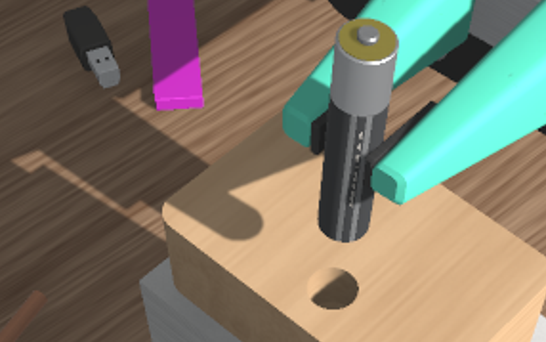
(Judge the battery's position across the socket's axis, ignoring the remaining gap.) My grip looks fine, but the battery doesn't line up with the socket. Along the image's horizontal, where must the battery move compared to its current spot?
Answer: To the left of it.
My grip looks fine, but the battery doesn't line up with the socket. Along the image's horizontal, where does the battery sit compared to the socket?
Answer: To the right of it.
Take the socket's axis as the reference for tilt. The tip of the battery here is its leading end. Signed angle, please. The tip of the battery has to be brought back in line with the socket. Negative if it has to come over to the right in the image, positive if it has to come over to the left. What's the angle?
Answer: -3°
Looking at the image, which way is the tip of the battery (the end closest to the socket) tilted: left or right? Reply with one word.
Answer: left
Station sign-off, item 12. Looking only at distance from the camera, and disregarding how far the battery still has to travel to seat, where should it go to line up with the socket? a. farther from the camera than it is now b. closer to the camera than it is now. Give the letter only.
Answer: b
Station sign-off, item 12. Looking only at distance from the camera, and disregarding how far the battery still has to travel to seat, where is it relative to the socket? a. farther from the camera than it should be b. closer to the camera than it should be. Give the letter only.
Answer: a
